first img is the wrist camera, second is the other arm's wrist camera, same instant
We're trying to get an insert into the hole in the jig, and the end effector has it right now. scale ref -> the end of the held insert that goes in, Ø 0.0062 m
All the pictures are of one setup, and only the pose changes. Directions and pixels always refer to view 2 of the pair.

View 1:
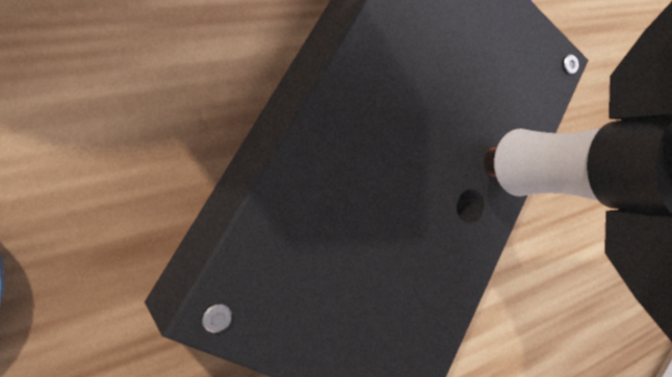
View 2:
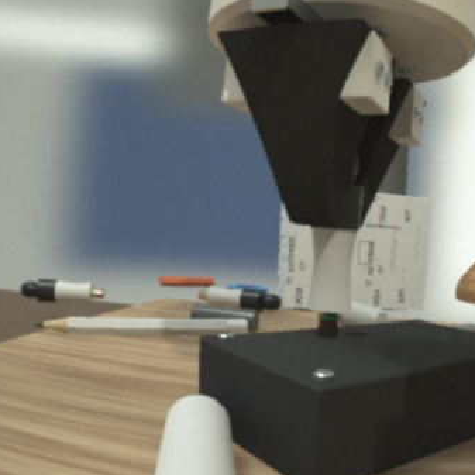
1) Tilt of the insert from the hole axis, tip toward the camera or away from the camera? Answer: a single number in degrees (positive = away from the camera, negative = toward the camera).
0
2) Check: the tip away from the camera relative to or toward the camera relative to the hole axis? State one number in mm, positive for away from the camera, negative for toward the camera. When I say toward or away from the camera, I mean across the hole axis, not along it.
-7
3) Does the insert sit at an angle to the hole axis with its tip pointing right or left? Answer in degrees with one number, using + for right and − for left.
0
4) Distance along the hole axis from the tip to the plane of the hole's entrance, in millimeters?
0 mm

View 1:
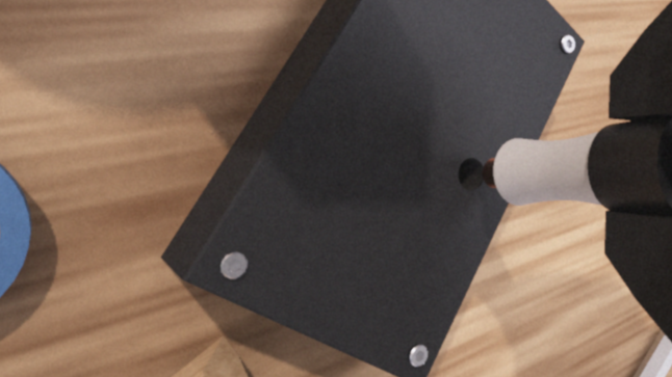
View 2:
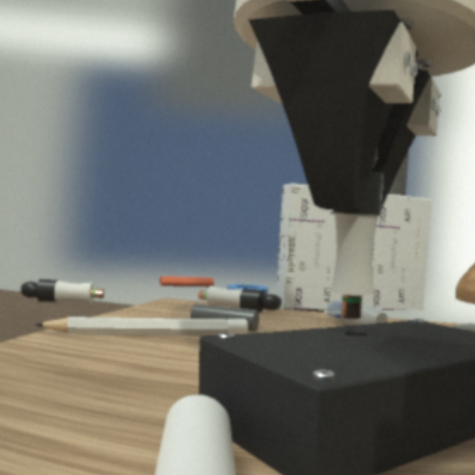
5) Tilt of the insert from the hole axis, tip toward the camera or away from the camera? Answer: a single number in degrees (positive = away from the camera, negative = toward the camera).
3
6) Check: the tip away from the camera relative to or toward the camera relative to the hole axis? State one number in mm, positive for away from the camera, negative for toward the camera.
0
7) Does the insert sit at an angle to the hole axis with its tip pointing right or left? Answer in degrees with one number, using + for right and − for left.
1
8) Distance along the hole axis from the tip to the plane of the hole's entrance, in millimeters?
5 mm

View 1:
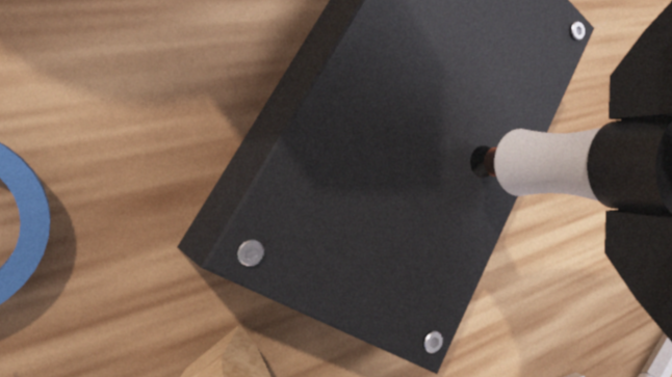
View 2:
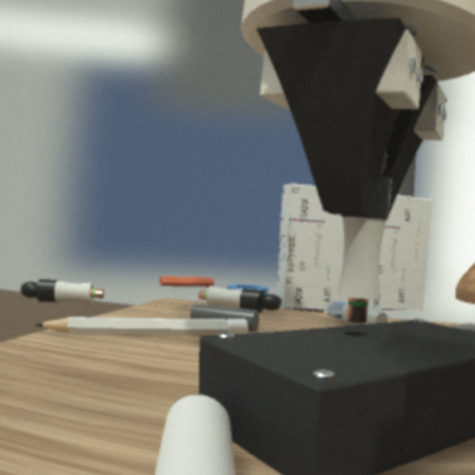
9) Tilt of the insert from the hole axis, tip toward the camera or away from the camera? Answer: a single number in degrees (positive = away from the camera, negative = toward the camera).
0
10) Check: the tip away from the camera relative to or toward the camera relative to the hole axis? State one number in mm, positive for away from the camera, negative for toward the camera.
0
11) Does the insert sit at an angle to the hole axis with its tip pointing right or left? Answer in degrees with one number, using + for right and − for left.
0
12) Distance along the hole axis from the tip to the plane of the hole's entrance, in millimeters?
4 mm

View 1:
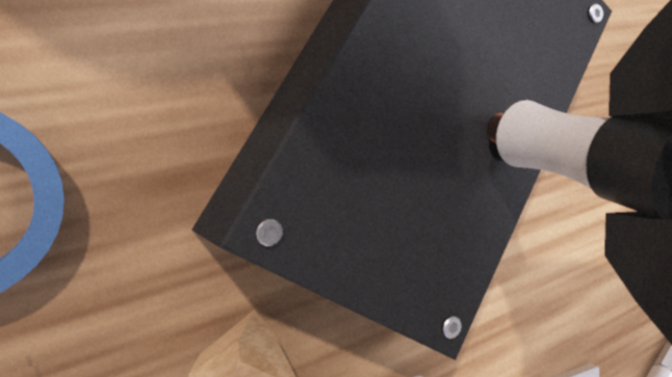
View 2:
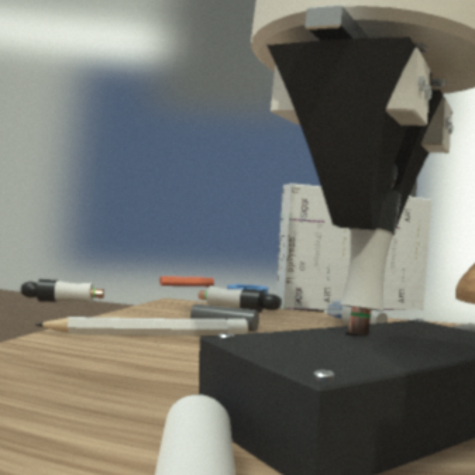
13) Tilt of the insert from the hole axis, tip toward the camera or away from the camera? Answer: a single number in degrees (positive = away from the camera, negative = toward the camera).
-10
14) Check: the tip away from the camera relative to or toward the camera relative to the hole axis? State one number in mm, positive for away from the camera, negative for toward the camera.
-4
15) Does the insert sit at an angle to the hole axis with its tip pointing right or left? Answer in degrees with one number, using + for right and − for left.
-3
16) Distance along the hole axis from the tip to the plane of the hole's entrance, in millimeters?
1 mm

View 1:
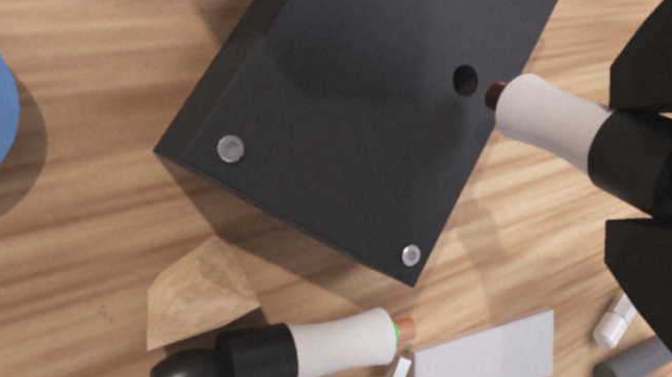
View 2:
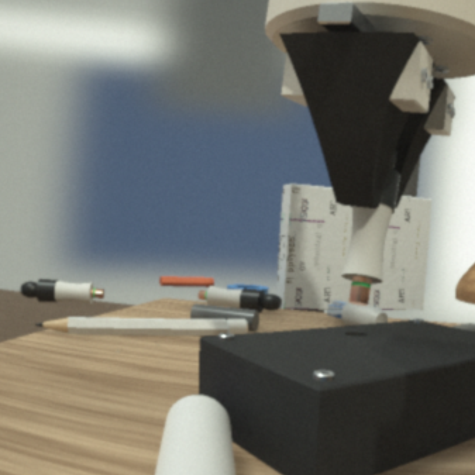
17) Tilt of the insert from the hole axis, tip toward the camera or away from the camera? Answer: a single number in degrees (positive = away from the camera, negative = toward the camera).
-16
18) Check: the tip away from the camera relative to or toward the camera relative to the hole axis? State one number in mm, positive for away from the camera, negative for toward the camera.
4
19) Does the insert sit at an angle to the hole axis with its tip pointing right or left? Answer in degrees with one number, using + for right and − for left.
-4
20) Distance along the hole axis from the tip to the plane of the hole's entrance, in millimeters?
9 mm
